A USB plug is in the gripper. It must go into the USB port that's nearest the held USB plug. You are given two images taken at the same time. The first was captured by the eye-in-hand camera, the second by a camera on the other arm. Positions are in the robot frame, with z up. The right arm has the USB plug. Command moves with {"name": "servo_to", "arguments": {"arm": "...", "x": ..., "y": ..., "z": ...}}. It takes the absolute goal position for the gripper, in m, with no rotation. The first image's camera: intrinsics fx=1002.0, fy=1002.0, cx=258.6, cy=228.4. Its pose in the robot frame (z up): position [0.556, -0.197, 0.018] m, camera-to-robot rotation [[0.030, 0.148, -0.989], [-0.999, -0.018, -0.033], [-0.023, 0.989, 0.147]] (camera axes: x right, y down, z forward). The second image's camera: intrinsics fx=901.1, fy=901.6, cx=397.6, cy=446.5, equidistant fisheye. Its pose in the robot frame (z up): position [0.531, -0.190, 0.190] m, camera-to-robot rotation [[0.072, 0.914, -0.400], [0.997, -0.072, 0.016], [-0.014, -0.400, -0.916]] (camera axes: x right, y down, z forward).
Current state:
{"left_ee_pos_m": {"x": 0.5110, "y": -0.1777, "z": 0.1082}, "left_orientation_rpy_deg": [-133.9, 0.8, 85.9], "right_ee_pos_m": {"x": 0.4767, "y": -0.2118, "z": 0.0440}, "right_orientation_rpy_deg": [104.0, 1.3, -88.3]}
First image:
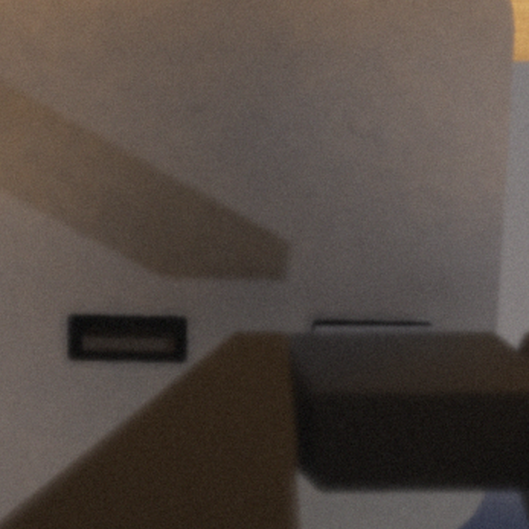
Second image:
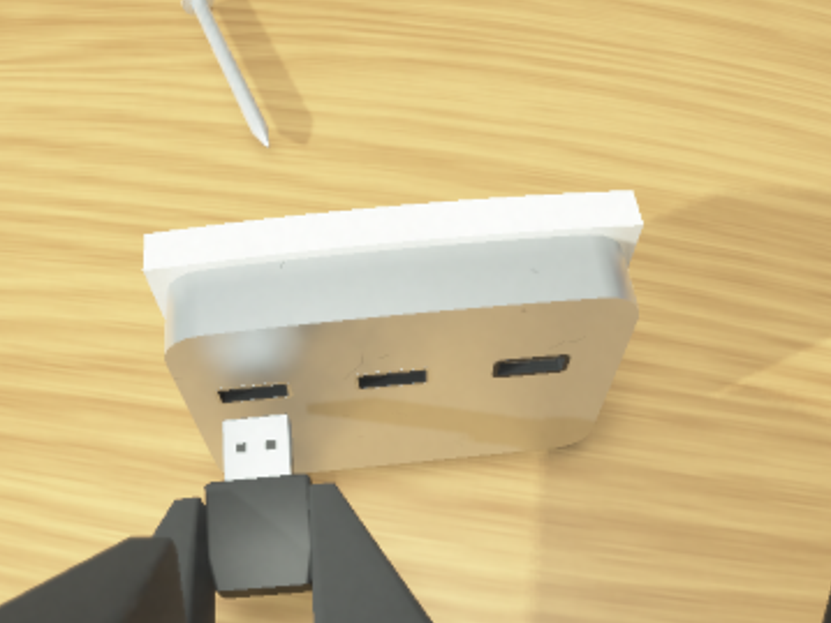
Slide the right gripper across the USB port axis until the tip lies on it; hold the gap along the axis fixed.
{"name": "servo_to", "arguments": {"arm": "right", "x": 0.4767, "y": -0.2121, "z": 0.0450}}
